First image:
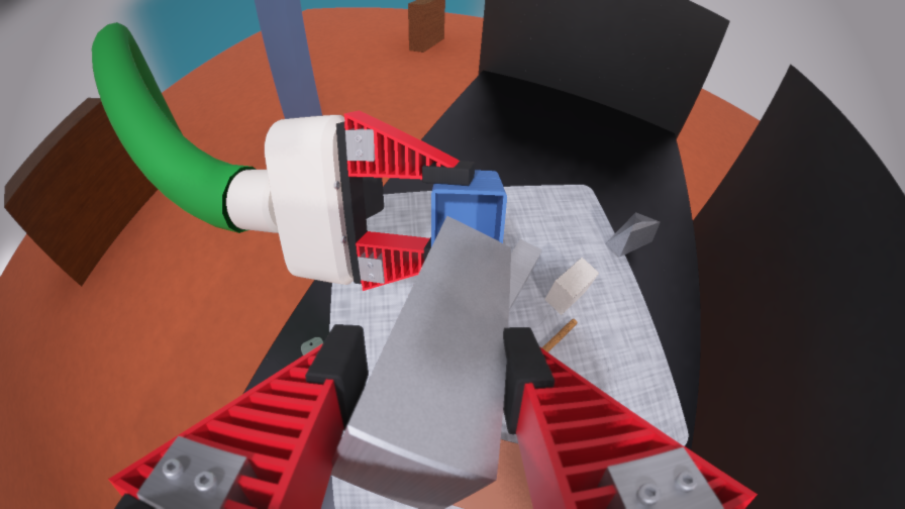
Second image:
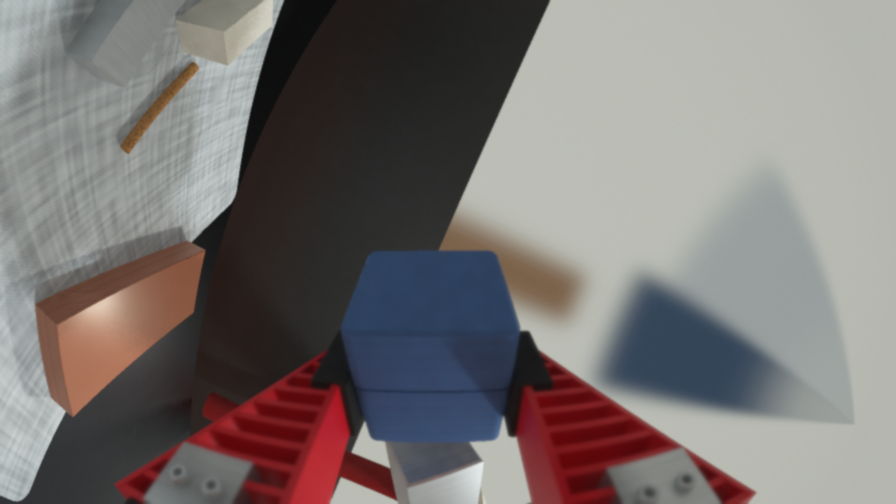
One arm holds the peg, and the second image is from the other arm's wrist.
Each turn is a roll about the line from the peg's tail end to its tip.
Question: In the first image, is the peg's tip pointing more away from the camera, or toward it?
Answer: away

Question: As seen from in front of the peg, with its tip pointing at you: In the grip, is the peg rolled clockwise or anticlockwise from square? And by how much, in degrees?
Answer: anticlockwise, 23 degrees

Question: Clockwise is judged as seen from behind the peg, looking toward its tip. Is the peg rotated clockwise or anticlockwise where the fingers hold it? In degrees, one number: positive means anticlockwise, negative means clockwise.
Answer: -23
